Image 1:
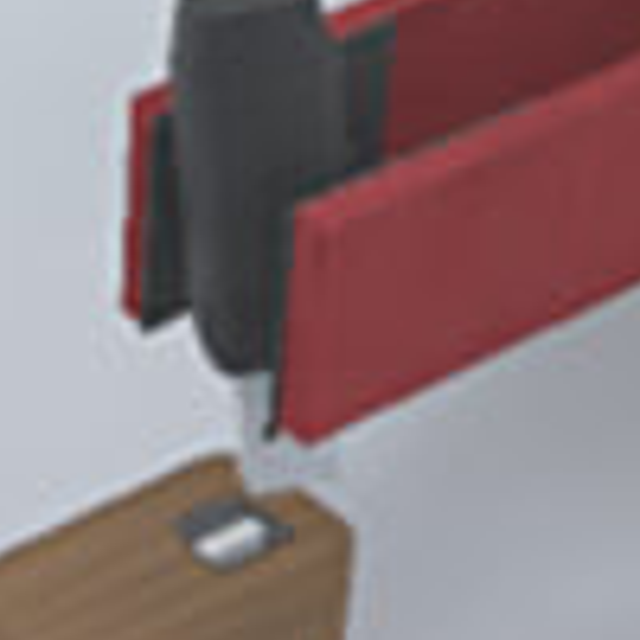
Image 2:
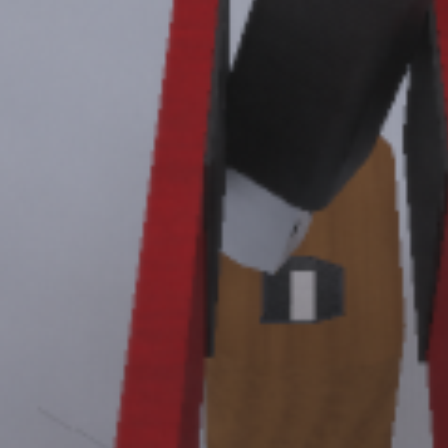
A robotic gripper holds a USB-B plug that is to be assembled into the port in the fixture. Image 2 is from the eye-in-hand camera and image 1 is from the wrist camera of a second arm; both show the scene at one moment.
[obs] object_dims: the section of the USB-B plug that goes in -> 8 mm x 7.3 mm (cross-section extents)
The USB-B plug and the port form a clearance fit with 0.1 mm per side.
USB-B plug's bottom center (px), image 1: x=286, y=470
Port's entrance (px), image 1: x=229, y=530
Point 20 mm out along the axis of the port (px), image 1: x=245, y=343
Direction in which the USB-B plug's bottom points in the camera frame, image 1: [0.14, 0.79, 0.59]
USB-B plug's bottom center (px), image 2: x=255, y=238
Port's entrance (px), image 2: x=303, y=289
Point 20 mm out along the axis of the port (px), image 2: x=310, y=140
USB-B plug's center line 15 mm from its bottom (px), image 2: x=298, y=125
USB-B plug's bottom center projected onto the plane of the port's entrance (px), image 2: x=254, y=300
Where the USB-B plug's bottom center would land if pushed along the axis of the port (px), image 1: x=279, y=550

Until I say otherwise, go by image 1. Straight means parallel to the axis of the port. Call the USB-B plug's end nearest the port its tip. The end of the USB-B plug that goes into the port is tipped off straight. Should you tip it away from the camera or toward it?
away

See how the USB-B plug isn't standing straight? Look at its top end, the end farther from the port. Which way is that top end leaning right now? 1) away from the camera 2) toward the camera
1

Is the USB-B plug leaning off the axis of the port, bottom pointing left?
No

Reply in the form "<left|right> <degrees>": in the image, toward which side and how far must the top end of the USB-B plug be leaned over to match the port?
right 9

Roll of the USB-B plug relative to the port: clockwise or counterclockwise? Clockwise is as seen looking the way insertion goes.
Clockwise

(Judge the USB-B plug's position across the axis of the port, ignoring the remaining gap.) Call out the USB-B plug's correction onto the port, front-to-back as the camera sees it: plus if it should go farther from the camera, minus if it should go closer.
+2.3 mm

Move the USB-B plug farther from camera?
Yes
